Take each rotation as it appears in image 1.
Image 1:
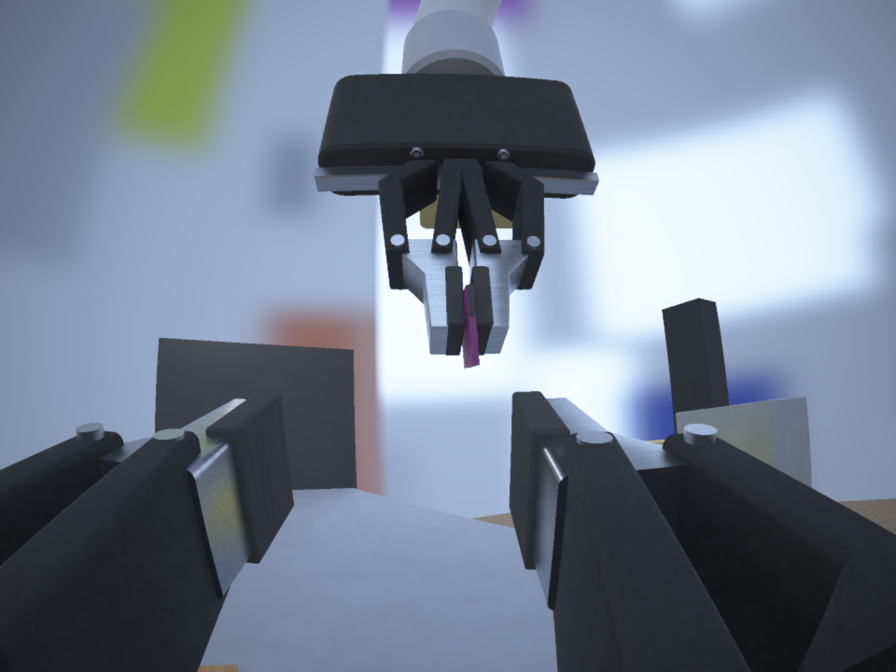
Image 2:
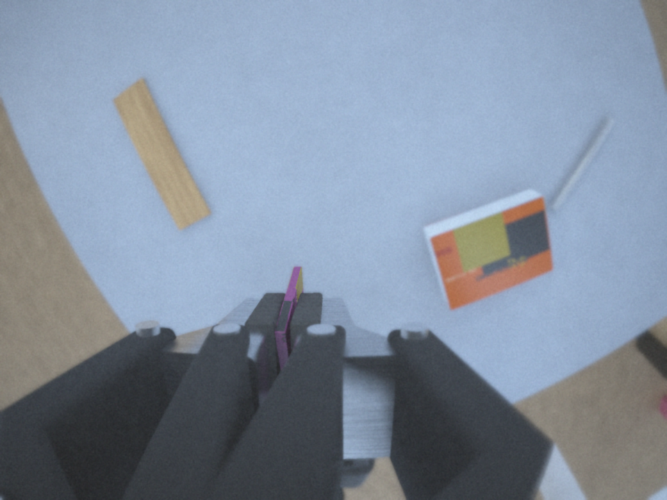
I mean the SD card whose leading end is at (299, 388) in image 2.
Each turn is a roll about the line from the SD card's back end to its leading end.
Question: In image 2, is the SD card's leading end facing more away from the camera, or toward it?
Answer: Away

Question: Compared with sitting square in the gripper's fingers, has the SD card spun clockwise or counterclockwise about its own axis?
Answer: Counterclockwise

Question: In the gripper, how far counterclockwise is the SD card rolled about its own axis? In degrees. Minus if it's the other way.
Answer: 4.0
